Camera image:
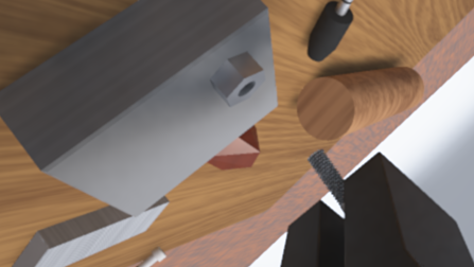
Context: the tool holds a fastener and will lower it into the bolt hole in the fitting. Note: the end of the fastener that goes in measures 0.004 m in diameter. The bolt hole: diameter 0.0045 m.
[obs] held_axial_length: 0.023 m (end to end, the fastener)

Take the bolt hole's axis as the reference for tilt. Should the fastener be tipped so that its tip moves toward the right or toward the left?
Its tip should move toward the left.

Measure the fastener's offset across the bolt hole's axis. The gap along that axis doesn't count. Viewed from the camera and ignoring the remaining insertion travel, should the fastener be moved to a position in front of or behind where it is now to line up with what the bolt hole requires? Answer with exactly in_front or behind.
in_front

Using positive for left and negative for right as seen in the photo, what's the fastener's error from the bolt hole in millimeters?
-1.5 mm
